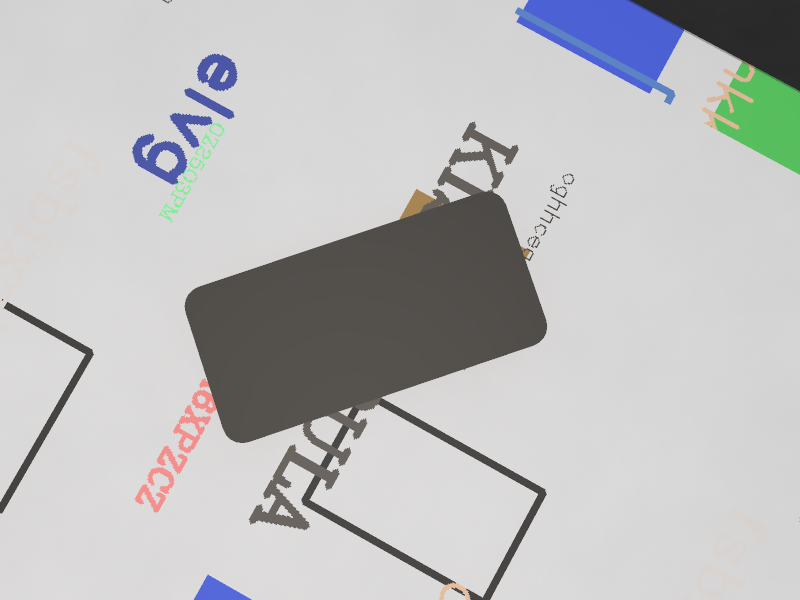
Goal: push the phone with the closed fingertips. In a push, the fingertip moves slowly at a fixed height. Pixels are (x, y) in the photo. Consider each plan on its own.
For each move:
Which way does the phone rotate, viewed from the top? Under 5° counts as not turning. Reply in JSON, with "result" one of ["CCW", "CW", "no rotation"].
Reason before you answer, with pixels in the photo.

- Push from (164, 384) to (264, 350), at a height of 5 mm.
Center of mass: (366, 316)
The line of the push goes through the center of mass.
That leaves almost no lever to turn it.
Answer: {"result": "no rotation"}

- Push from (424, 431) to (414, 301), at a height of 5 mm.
Center of mass: (366, 316)
Looking along the push, its line passes 23 mm right of the center of mass.
Pushing on the right turns it counterclockwise.
Answer: {"result": "CCW"}

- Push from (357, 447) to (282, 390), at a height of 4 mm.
Center of mass: (366, 316)
Looking along the push, its line passes 52 mm left of the center of mass.
Pushing on the left turns it clockwise.
Answer: {"result": "CW"}

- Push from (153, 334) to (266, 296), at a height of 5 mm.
Center of mass: (366, 316)
Looking along the push, its line passes 24 mm left of the center of mass.
Pushing on the left turns it clockwise.
Answer: {"result": "CW"}

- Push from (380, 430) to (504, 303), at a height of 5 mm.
Center of mass: (366, 316)
Looking along the push, its line passes 43 mm right of the center of mass.
Pushing on the right turns it counterclockwise.
Answer: {"result": "CCW"}
